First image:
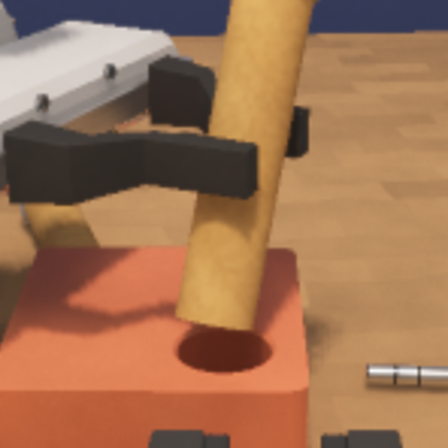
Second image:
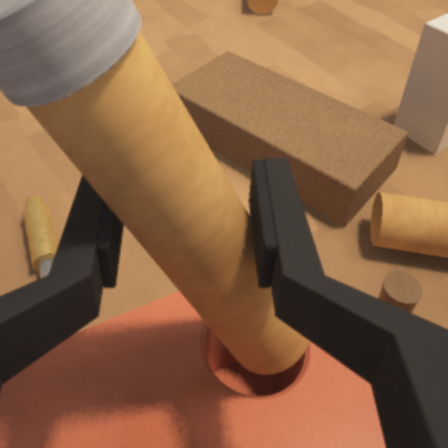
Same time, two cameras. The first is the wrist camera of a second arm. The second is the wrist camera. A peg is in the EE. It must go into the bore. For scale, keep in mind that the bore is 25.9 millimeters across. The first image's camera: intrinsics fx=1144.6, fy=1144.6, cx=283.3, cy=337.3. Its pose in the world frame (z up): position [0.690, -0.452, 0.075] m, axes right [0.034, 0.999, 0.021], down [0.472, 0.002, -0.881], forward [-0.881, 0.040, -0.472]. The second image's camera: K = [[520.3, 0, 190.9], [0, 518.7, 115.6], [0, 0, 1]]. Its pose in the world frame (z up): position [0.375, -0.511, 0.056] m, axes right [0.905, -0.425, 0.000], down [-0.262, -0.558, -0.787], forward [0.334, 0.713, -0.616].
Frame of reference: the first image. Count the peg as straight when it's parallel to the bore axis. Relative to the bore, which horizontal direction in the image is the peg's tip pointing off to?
Left
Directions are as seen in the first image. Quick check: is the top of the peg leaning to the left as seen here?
No.
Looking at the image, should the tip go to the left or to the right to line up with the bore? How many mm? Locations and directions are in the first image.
right, 2.7 mm
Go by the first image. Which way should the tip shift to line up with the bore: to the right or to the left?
right
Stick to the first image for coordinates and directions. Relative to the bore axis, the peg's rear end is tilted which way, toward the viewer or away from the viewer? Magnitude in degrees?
away, 23°
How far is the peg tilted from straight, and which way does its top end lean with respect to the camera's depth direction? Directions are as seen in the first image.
23 degrees, top end away from the camera
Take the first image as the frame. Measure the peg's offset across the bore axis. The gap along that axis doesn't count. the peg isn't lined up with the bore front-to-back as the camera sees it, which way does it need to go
back, away from the camera
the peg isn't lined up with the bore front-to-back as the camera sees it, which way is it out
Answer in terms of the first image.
forward, toward the camera
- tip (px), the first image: (213, 322)
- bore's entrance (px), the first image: (224, 347)
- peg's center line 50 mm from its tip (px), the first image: (248, 134)
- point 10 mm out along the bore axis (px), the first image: (224, 314)
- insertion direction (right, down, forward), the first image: [-0.02, 0.88, 0.47]
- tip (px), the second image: (269, 330)
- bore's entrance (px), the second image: (254, 342)
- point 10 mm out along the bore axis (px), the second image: (257, 321)
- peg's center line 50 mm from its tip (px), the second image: (180, 205)
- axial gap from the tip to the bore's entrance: 8.5 mm
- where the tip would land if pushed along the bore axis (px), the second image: (266, 348)
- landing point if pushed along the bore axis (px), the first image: (214, 350)
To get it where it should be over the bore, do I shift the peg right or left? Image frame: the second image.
left
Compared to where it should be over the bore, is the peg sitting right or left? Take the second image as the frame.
right
